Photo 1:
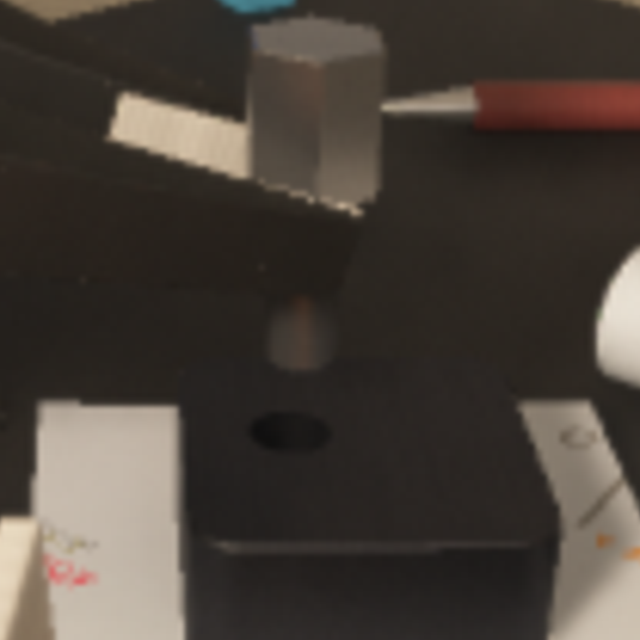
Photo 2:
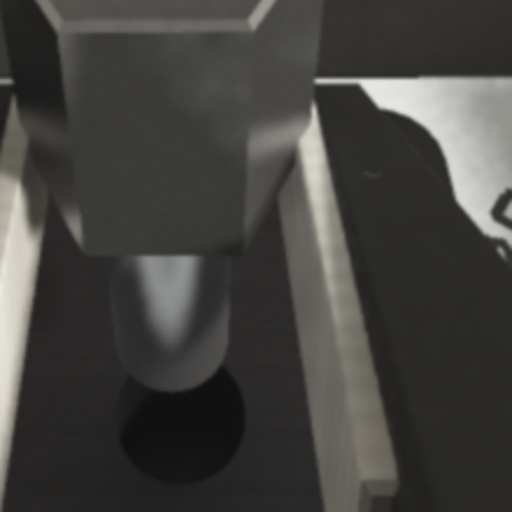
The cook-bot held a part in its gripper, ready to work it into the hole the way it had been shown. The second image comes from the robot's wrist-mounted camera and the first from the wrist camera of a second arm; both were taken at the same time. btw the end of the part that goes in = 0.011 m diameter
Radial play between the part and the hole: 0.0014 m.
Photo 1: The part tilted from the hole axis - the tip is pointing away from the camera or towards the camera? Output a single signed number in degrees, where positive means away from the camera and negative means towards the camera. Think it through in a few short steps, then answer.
If it were straight, the part would be seen about 62° from end-on
It's seen about 62° from end-on
Its back end leans 62 - 62 = 0°
Answer: 0
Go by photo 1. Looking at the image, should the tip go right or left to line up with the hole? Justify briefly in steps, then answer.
Tip at (299, 359), hole at (289, 432)
Gap along the axis ≈ 13.3 mm
Pushed straight in, it lands at (296, 430)
Its miss has a component of 6.1 px right
Scale that way ≈ 6.04 px/mm
Offset = 6.1 / 6.04 = 1.0 mm
Answer: Left
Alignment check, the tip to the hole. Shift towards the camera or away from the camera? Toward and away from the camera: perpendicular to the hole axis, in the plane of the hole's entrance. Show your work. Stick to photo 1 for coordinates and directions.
Photo 1: tip at (299, 359), hole at (289, 432)
Photo 2: tip at (171, 339), hole at (180, 413)
Let g be the gap along the axis, d the offset away from photo 1's camera, and s the offset to the right in photo 1
s ≈ 1.0 mm
In photo 1 it looks 11.9 mm out along the axis: 0.87 g + 0.5 d = 11.9
In photo 2 it looks -0.7 mm across the axis (right is positive): -0.99 d + 0.14 s = -0.7
Solving: g = 13.2 mm, d = 0.8 mm
Answer: Towards
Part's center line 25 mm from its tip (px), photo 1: (307, 219)
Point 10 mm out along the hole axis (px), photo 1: (292, 379)
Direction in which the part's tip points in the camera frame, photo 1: [-0.07, 0.93, 0.35]
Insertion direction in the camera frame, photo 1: [-0.07, 0.93, 0.35]
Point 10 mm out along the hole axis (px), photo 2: (179, 367)
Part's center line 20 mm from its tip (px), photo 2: (167, 222)
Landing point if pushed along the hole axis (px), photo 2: (173, 403)
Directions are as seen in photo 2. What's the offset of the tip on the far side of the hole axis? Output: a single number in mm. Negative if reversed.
1.1
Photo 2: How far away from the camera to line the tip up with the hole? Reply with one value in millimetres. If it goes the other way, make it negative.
-1.1
